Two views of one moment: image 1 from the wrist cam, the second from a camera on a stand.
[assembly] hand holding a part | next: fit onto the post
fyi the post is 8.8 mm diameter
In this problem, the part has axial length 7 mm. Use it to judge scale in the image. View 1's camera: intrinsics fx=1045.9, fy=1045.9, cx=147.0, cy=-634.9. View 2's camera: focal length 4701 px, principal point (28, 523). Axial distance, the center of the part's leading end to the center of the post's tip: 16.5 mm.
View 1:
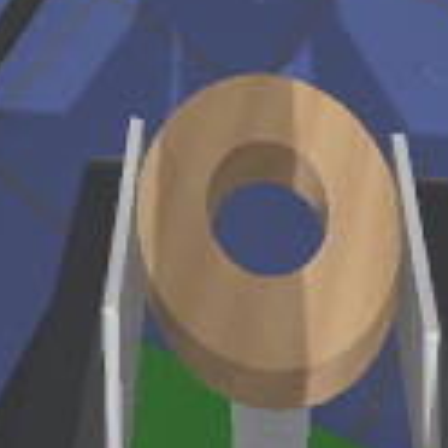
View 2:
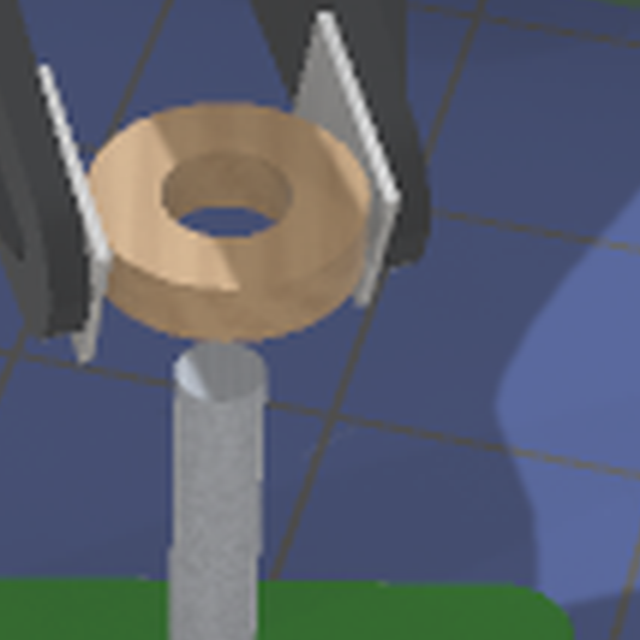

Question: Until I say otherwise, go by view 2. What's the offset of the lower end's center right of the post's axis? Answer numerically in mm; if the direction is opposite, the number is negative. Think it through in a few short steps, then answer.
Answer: Lower end at (224, 249), post at (220, 371)
Gap along the axis ≈ 16.5 mm
Pushed straight on, it lands at (221, 374)
Its miss has a component of 0.5 px right
Scale that way ≈ 10.28 px/mm
Offset = 0.5 / 10.28 = 0.0 mm
Answer: 0.0
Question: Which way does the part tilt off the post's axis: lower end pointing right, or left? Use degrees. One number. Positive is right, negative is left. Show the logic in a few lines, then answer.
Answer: Lower end at (224, 249)
10 mm back along its center line: (227, 170)
If it were straight, that would be at (227, 169)
The difference has a component of 0.2 px right
At about 10.72 px/mm, that's 0.2 / 10.72 = 0.0 mm
Its back end leans asin(0.0 / 10) = 0° that way
Answer: 0
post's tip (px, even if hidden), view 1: (268, 341)
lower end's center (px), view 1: (267, 246)
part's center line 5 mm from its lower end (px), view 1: (267, 217)
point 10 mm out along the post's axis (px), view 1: (267, 288)
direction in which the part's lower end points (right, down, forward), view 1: [0.05, 0.93, 0.37]
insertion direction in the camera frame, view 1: [0.05, 0.93, 0.38]
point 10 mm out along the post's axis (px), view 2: (222, 296)
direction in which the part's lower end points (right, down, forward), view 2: [0.01, 0.70, 0.71]
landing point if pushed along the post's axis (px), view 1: (269, 337)
